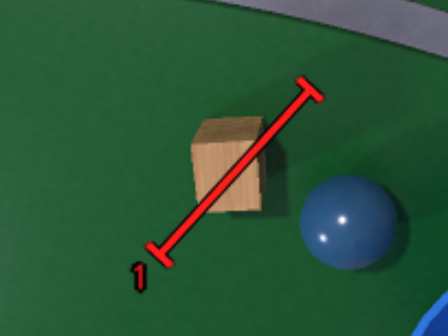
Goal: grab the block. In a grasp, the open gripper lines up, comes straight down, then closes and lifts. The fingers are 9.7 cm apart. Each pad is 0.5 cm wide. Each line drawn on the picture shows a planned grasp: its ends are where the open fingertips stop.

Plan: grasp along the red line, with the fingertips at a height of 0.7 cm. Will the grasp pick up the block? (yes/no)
no
